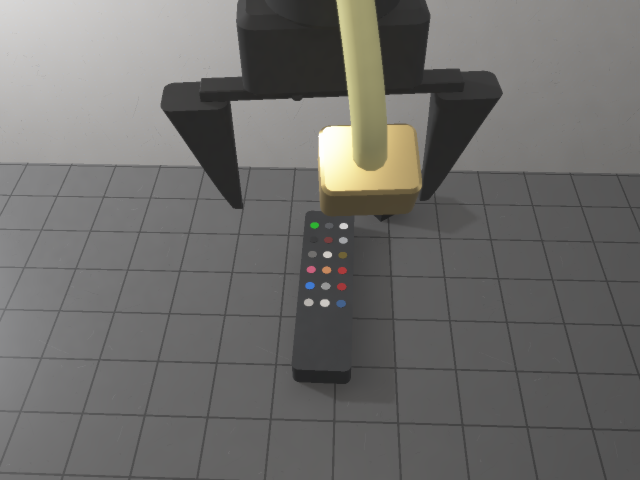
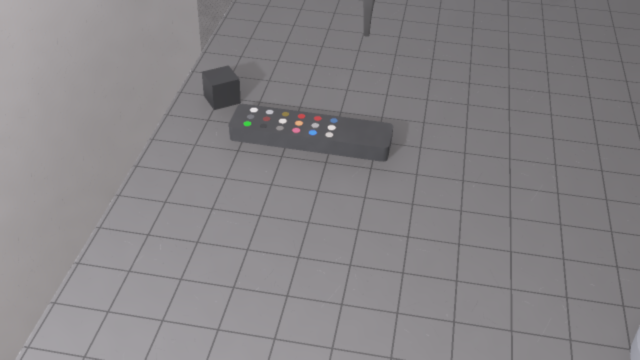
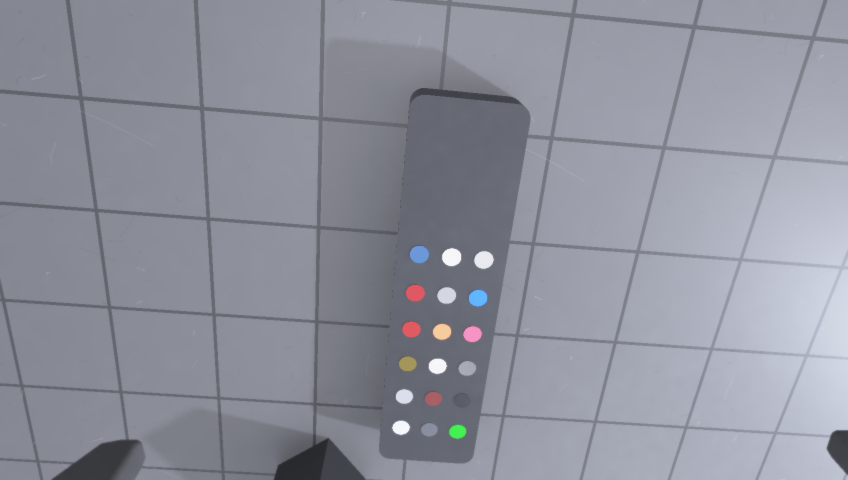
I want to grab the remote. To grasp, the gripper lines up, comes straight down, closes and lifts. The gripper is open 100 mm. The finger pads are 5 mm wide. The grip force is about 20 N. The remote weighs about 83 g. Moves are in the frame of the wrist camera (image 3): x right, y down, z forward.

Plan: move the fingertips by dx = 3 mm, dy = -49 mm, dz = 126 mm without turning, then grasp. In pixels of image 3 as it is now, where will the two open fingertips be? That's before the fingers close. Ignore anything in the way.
(319, 187) and (594, 185)

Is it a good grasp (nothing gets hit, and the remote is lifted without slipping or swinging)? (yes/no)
yes

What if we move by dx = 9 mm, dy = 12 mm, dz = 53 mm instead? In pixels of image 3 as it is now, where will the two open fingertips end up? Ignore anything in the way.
(289, 418) and (709, 413)

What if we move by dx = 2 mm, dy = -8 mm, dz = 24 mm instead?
(217, 362) and (751, 356)

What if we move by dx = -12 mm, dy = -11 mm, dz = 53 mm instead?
(201, 321) and (623, 316)
